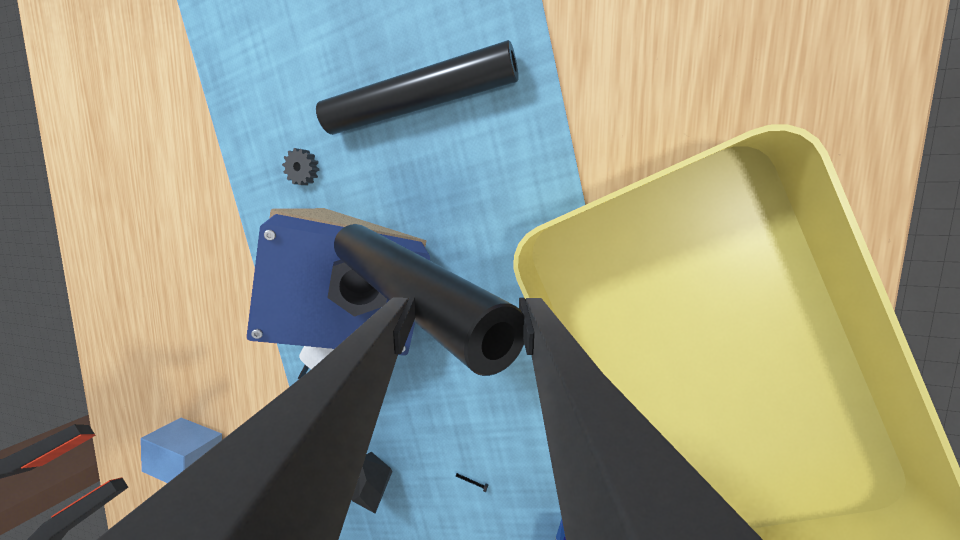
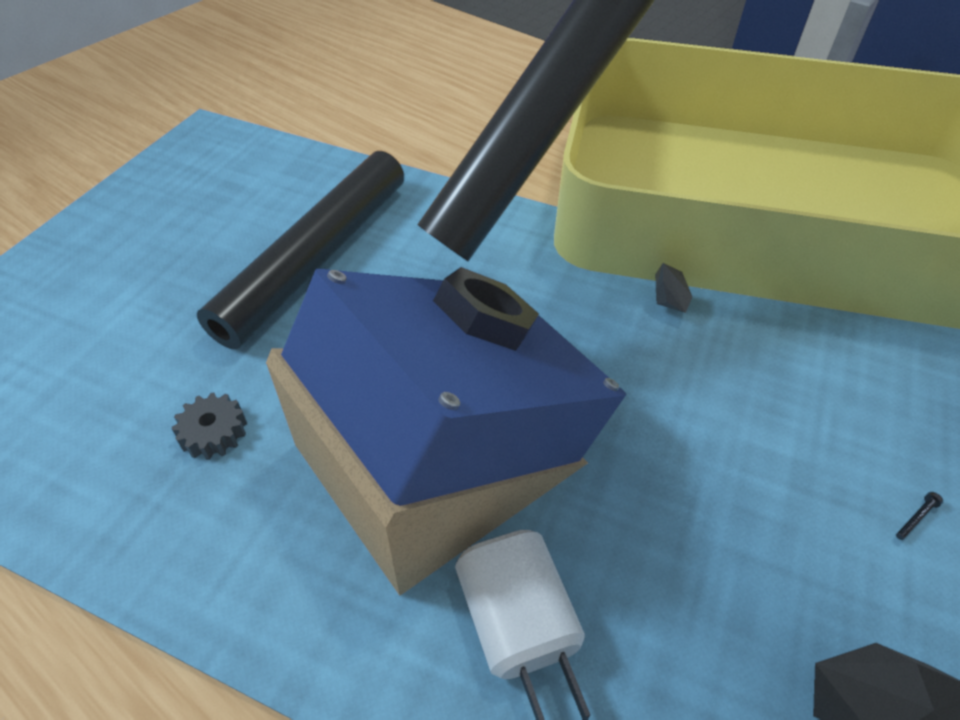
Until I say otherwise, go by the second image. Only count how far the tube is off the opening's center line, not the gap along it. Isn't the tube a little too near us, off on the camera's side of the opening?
No
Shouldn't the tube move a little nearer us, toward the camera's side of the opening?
Yes
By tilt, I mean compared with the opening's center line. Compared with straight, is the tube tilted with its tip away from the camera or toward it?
It's tilted with its tip toward the camera.
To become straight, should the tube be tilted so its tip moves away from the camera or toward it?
It should be tilted so its tip moves away from the camera.
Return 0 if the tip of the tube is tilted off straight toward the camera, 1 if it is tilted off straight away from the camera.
0
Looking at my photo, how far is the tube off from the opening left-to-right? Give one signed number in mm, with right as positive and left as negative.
-24.3 mm
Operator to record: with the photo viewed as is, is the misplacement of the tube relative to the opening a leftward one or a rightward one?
Leftward
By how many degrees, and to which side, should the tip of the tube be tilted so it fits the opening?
8° to the right
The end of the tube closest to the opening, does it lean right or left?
It leans left.
